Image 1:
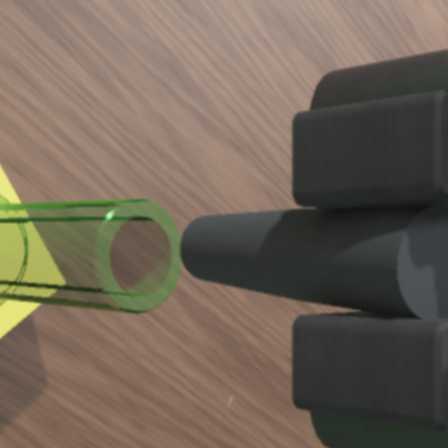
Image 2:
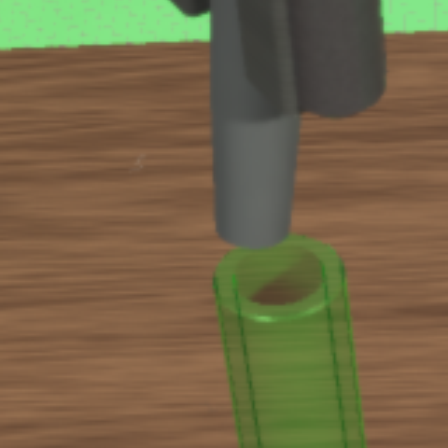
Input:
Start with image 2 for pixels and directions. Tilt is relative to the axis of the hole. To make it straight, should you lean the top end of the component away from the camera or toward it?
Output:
toward
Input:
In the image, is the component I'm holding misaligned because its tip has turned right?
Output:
No
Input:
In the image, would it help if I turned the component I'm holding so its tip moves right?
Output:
Yes
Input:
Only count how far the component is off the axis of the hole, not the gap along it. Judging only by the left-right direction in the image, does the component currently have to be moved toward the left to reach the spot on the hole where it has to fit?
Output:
No
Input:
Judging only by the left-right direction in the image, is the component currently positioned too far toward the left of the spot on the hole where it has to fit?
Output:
Yes
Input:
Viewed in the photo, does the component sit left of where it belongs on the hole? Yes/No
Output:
Yes
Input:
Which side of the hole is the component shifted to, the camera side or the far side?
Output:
The camera side, 3 mm.
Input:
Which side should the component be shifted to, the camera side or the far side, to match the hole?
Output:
The far side, 3 mm.
